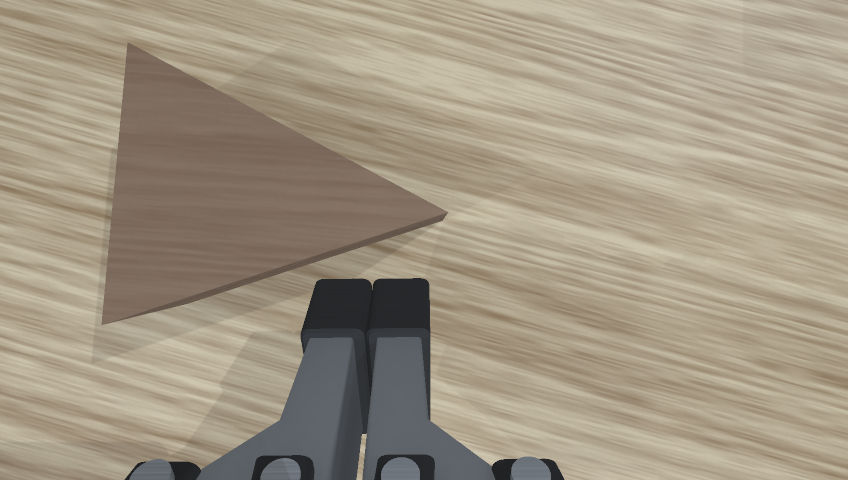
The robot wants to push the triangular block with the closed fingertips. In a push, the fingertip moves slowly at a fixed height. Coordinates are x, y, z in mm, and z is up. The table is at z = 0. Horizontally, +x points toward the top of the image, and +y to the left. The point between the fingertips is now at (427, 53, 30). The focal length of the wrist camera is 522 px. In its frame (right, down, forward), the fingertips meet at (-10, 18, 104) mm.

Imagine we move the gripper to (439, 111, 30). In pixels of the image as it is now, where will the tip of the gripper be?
(86, 270)

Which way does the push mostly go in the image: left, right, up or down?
left

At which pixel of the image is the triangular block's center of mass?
(256, 200)

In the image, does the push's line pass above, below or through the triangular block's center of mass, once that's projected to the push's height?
Below it

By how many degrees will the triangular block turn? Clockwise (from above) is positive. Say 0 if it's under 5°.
25
